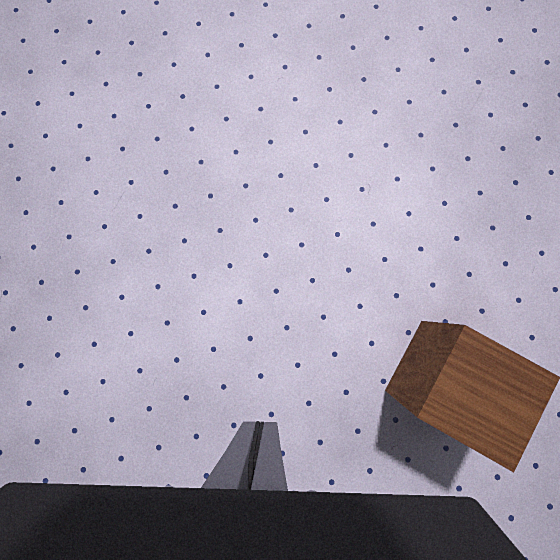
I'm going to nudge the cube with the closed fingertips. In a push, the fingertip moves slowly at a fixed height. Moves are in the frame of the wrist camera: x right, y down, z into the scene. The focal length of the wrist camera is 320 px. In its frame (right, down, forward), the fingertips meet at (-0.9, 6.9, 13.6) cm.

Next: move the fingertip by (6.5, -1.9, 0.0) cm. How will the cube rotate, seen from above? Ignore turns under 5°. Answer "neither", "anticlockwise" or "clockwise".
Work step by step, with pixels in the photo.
The push goes from (259, 440) to (411, 396).
In the photo, it goes mostly right.
The center of mass is at (460, 384). Projected to the push's height, it's at (456, 383).
The push's line passes through the center of mass.
Pushing right, through the center of mass, slides it with almost no turn.
Answer: neither
